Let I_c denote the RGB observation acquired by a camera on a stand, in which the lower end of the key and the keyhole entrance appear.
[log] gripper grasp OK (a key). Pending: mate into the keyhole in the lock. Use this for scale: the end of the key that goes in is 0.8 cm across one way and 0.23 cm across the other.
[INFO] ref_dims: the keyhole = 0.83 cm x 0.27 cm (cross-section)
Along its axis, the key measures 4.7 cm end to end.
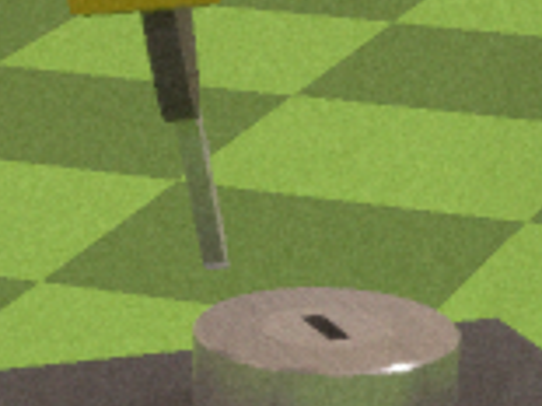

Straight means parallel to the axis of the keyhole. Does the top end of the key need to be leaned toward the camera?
No

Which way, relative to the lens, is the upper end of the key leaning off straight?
Toward the lens

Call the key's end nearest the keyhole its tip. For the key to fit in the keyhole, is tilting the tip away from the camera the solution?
No

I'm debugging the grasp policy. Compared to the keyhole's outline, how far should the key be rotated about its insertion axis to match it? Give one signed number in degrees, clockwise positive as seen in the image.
-20.8°

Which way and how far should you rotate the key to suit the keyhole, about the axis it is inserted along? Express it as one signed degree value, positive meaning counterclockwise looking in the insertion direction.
+20.8°

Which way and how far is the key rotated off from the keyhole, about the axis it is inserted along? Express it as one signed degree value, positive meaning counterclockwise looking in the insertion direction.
-20.8°

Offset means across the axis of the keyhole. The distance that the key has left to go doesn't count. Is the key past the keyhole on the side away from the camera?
No

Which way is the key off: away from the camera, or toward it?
toward

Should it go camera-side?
No.

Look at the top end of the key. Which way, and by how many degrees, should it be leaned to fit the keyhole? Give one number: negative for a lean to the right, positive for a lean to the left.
-9.2°

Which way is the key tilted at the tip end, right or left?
Right

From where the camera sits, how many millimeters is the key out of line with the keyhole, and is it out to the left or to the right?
12 mm, to the left

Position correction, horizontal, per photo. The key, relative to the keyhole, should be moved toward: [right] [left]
Right
